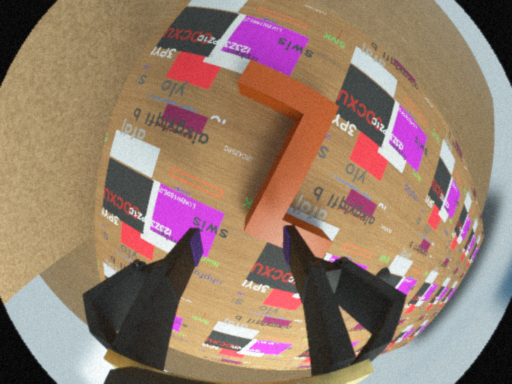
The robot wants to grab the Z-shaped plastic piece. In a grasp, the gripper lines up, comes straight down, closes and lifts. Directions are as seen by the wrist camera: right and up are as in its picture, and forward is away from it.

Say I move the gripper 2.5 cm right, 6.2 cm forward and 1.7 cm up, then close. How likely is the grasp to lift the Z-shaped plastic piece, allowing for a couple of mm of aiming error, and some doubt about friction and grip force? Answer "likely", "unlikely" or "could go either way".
could go either way

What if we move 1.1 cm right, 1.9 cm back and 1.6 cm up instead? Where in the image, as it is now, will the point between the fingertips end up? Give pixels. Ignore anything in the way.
(255, 223)

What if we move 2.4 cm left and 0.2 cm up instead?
(210, 237)

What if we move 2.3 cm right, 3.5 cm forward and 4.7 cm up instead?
(268, 180)
